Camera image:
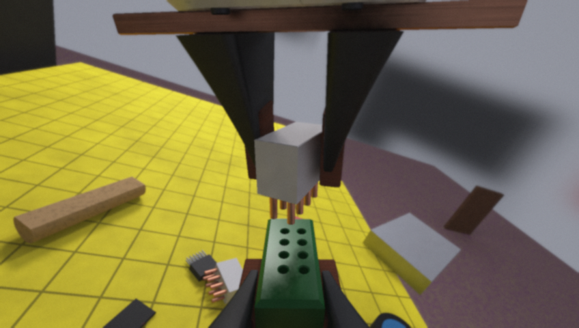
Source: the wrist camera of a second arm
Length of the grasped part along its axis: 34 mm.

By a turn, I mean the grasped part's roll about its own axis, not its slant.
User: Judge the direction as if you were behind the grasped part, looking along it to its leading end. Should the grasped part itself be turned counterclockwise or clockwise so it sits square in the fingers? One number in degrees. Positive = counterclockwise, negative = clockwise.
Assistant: +16

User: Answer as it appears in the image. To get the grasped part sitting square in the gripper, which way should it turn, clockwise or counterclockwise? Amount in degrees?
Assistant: 16 deg counterclockwise

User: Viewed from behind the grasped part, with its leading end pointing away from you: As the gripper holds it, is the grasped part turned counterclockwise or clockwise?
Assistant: Clockwise

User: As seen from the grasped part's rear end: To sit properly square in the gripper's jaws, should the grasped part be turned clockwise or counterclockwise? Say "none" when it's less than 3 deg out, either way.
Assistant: Counterclockwise
